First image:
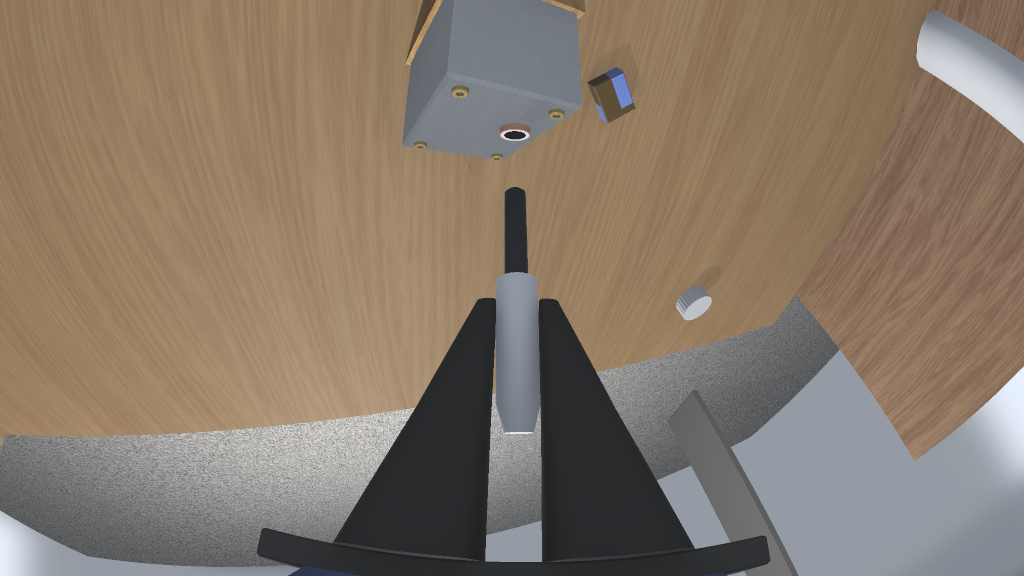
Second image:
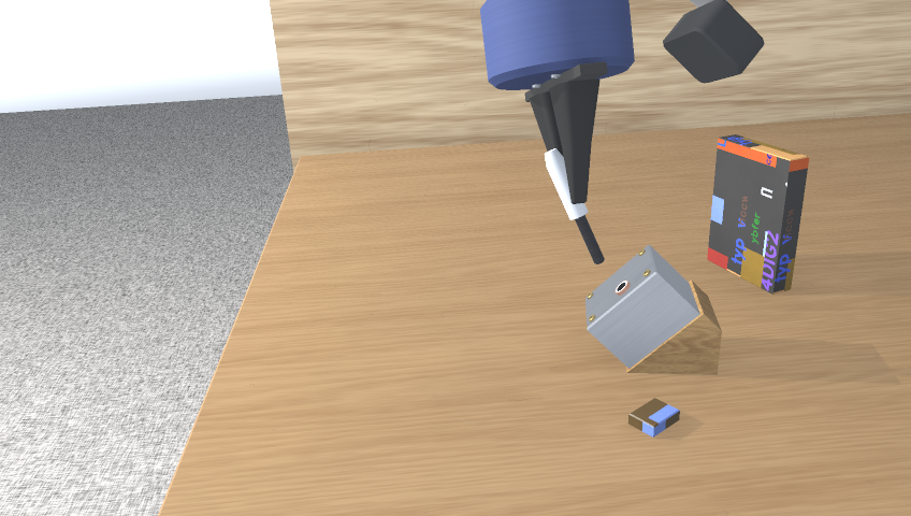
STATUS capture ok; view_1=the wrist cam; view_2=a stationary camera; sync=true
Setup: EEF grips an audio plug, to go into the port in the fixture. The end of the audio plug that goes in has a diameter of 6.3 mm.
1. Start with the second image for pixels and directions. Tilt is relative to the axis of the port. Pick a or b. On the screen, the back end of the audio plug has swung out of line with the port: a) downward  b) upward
b

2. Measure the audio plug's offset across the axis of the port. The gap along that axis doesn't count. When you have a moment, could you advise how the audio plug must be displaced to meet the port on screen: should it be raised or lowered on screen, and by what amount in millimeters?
Lowered, 1.6 mm
